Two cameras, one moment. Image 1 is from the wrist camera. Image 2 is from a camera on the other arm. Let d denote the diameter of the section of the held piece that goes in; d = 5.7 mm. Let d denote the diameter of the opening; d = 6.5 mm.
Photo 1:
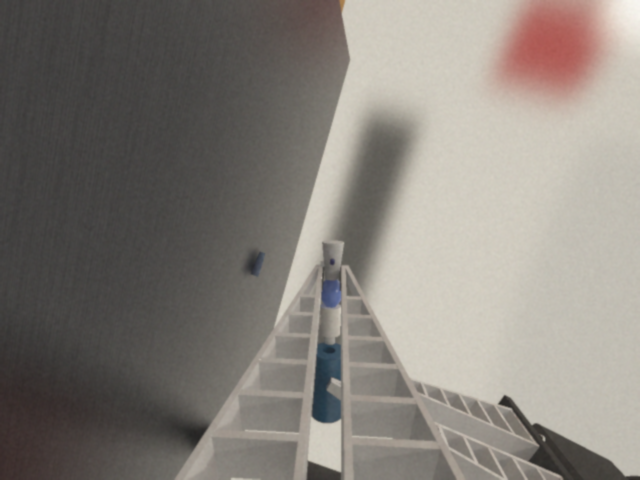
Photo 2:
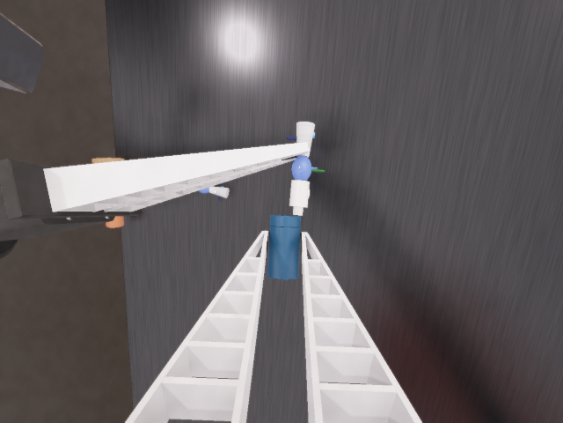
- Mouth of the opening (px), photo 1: [329, 350]
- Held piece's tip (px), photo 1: [329, 342]
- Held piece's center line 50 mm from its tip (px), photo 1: [332, 246]
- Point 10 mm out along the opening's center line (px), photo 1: [329, 331]
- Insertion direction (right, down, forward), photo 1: [-0.03, 0.98, 0.20]
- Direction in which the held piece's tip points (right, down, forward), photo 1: [-0.03, 0.99, 0.15]
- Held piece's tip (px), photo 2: [297, 215]
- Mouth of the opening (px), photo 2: [285, 215]
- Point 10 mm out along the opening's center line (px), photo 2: [286, 198]
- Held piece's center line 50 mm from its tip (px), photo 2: [305, 128]
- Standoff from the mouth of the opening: 0.6 mm
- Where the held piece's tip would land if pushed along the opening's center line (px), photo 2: [297, 216]
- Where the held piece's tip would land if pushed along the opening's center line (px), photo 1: [329, 343]

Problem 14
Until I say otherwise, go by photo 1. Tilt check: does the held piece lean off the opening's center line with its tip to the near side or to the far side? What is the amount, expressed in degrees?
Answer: Near side, 2.8 deg

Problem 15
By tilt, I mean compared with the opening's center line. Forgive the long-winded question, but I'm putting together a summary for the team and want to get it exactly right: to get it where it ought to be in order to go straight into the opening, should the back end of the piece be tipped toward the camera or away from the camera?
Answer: Toward

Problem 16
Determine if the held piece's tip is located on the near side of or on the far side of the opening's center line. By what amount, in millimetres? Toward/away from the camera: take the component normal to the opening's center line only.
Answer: Far side, 6.9 mm

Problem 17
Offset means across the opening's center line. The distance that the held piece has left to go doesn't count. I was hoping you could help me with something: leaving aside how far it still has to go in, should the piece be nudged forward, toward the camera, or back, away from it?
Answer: forward

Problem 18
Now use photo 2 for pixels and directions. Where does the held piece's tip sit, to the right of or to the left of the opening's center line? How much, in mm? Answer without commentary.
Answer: Right, 6.9 mm

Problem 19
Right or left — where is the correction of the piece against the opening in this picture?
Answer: Left

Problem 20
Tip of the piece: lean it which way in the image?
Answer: Right

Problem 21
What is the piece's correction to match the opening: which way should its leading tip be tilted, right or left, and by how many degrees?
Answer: Right, 2.8 degrees
